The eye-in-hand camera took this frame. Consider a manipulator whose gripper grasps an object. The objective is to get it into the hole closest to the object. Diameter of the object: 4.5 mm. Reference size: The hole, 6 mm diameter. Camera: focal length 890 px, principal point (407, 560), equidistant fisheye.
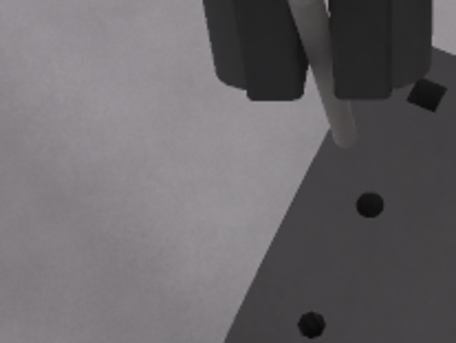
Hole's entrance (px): (370, 205)
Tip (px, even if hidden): (346, 138)
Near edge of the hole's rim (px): (371, 218)
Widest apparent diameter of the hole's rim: 28 px
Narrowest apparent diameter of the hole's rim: 26 px
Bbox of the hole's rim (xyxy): [356, 192, 384, 218]
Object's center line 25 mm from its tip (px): (333, 93)
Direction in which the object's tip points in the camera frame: [0.02, -0.16, 0.99]
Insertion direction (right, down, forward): [-0.01, -0.11, 0.99]
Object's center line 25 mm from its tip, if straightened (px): (337, 87)
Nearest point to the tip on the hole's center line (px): (366, 174)
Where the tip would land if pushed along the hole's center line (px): (351, 172)
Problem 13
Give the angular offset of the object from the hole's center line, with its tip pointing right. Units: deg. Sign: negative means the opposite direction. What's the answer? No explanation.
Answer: 2
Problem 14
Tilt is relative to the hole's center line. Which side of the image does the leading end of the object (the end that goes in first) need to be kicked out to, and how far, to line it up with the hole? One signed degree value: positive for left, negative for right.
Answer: 2°
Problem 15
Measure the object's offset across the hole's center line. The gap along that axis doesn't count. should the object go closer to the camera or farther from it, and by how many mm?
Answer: closer to the camera, 8.1 mm
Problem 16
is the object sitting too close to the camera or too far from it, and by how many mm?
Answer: too far from the camera, 8.1 mm
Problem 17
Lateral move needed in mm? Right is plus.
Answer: 3.0 mm
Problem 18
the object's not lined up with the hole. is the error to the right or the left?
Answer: to the left
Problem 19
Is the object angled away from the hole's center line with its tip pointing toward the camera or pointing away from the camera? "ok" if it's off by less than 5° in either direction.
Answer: ok
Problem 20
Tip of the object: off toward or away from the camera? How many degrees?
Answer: Away, 2°
